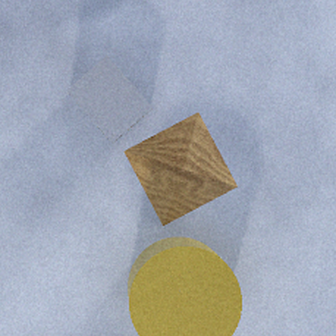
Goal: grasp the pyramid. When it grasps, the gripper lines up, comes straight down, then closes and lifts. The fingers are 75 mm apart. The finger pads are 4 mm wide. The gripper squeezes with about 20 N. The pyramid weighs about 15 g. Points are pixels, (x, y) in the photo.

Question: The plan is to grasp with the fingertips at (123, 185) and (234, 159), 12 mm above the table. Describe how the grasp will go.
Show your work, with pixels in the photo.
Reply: Way in: clear.
The fingers overlap it by 10 mm from their tips.
They meet a corner or a slope.
That's too steep for friction to hold.
Answer: It slips out of the fingers as they lift.
